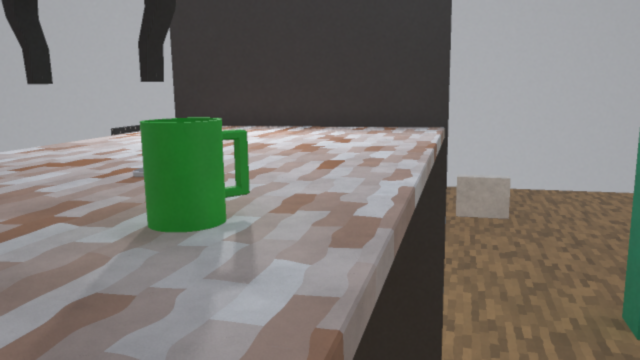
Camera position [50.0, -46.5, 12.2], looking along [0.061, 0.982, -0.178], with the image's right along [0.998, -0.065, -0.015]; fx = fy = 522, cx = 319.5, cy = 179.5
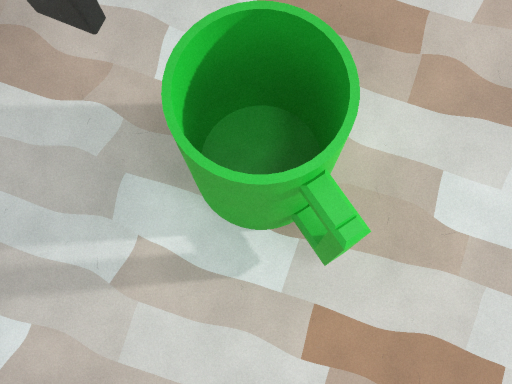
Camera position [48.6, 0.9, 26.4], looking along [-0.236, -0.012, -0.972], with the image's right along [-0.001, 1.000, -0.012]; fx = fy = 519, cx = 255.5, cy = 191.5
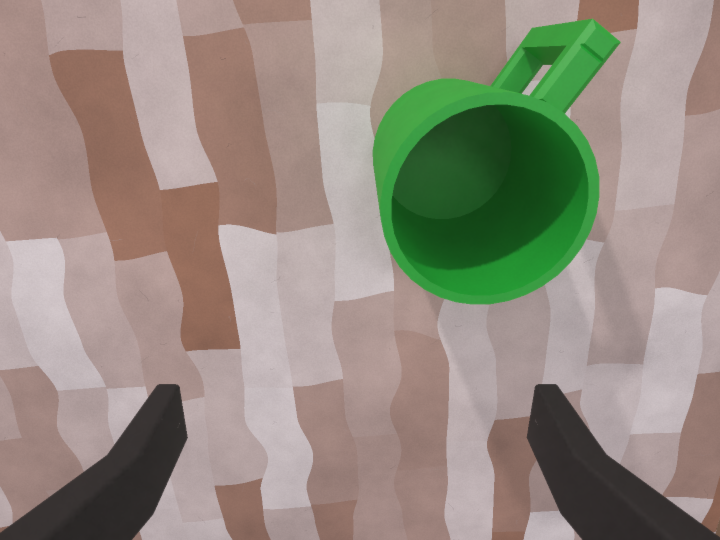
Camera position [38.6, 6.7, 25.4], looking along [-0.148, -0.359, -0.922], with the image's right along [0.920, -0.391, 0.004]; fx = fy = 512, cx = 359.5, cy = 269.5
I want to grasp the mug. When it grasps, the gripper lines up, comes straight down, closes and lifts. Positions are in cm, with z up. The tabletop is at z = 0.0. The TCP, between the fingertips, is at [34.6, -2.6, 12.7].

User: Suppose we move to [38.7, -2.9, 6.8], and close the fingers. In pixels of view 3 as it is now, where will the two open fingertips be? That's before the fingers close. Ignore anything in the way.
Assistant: [324, 291] and [588, 291]

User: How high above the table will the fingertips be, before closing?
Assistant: 6.8 cm

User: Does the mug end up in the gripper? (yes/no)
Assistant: no
